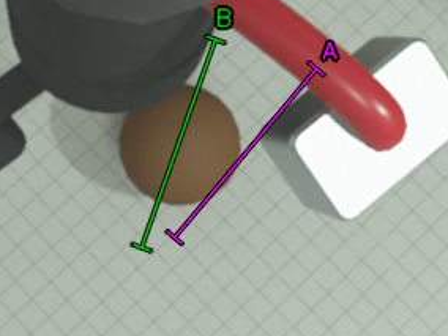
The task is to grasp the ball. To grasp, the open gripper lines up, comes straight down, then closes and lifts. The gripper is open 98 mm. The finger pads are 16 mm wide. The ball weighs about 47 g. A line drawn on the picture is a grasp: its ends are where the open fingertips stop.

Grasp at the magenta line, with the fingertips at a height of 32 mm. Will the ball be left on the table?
Yes
